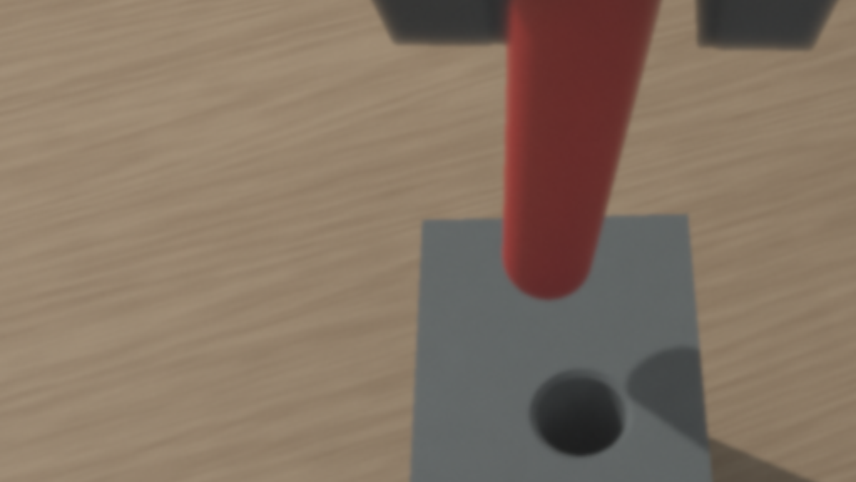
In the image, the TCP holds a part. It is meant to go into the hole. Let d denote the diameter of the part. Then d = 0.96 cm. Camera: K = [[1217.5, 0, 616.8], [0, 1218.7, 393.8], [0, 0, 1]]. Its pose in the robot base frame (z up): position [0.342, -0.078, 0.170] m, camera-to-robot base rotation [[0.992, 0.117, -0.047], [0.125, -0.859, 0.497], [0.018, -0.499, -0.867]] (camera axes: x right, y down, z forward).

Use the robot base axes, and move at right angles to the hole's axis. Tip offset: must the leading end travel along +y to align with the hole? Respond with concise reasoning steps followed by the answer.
Move right ≈ 3.0 mm, along [0.98, 0.18, 0.00]
Move farther from the camera ≈ -12.1 mm, along [-0.18, 0.98, 0.00]
y: 3.0 × 0.18 + -12.1 × 0.98 = -11.3 mm
Answer: no
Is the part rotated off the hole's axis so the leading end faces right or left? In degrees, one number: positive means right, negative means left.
-4
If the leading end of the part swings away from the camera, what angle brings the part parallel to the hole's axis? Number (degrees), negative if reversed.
-19
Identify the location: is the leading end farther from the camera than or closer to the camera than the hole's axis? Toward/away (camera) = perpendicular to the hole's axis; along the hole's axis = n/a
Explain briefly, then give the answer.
Leading end at (547, 256), hole at (581, 413)
Gap along the axis ≈ 12.7 mm
Pushed straight in, it lands at (551, 322)
Its miss has a component of 91.8 px farther from the camera
Scale that way ≈ 7.56 px/mm
Offset = 91.8 / 7.56 = 12.1 mm
Answer: farther
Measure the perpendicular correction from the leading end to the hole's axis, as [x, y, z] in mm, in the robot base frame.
[5.1, -11.4, 0.0]
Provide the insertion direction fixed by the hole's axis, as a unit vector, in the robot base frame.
[0.00, 0.00, -1.00]
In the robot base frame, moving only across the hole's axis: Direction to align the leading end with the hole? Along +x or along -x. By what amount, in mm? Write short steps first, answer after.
Move right ≈ 3.0 mm, along [0.98, 0.18, 0.00]
Move farther from the camera ≈ -12.1 mm, along [-0.18, 0.98, 0.00]
x: 3.0 × 0.98 + -12.1 × -0.18 = 5.1 mm
Answer: +x, 5.1 mm
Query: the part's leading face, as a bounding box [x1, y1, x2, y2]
[503, 214, 592, 299]
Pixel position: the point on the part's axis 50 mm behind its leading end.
(579, 29)
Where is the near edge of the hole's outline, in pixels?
(582, 453)
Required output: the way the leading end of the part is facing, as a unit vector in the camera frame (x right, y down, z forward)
[-0.10, 0.19, 0.98]
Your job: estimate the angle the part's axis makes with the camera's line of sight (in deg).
18°
